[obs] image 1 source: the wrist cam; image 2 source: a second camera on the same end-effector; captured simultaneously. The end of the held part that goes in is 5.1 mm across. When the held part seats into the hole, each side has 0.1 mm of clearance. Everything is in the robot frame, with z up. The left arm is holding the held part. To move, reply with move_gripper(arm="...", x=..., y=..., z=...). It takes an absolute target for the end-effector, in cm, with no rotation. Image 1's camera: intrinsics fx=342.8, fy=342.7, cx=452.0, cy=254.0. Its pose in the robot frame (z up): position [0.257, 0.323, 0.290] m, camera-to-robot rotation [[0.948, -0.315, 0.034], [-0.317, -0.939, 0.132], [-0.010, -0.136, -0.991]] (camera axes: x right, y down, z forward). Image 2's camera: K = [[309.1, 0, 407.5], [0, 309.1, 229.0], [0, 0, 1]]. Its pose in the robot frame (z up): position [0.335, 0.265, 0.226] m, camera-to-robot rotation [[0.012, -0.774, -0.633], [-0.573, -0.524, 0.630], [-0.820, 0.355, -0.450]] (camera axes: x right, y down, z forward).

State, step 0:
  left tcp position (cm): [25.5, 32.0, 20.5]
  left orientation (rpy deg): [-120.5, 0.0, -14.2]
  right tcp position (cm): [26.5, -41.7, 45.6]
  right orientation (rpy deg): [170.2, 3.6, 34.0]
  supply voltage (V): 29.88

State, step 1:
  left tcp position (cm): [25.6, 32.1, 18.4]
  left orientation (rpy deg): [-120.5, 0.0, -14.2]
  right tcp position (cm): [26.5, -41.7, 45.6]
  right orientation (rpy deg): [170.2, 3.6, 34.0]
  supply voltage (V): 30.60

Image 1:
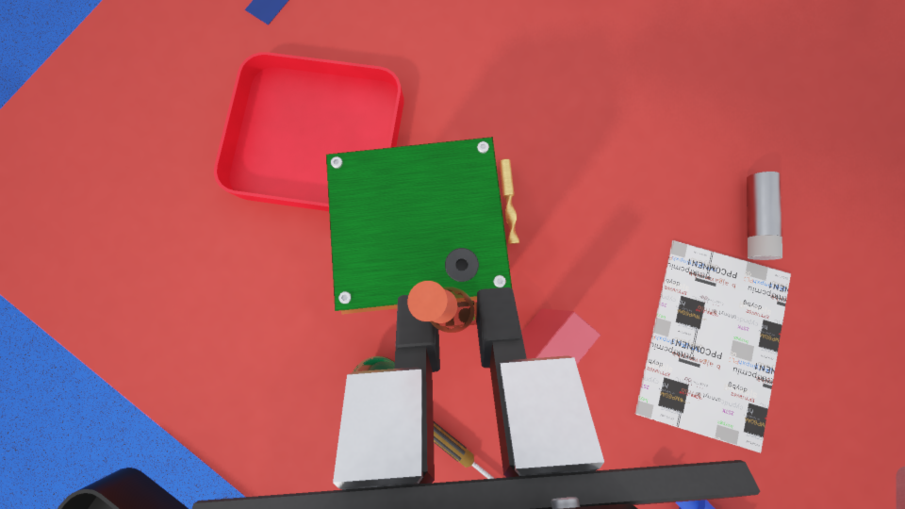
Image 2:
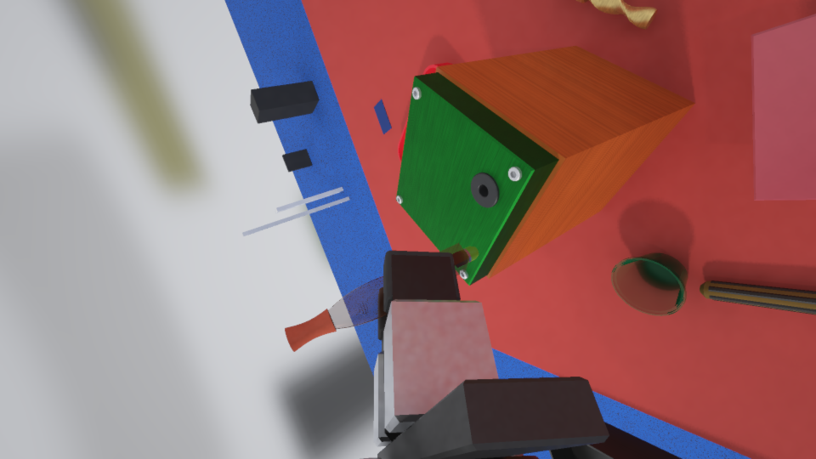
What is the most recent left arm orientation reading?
[-120.5, 0.0, -14.2]
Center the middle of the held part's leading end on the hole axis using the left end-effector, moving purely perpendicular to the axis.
move_gripper(arm="left", x=26.1, y=34.3, z=18.4)
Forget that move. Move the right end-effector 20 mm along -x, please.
move_gripper(arm="right", x=24.5, y=-41.7, z=45.6)
